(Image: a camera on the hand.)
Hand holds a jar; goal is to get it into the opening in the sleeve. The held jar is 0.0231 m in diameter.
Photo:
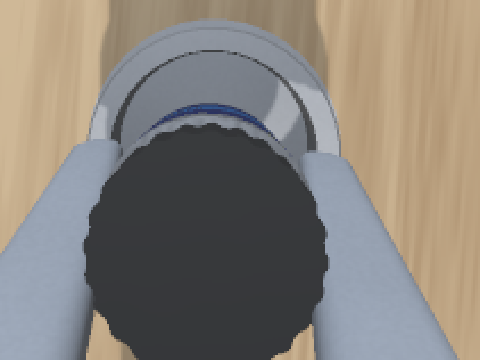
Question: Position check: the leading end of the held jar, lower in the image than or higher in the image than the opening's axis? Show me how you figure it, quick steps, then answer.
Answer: Leading end at (209, 180), opening at (212, 154)
Gap along the axis ≈ 2.1 mm
Pushed straight in, it lands at (209, 178)
Its miss has a component of 24.3 px down in the image
Scale that way ≈ 6.73 px/mm
Offset = 24.3 / 6.73 = 3.6 mm
Answer: lower
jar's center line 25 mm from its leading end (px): (208, 205)
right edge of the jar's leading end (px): (274, 181)
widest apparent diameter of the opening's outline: 211 px
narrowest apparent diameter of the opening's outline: 207 px
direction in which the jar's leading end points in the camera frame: [0.06, 0.07, 1.00]
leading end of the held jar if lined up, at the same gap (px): (212, 156)
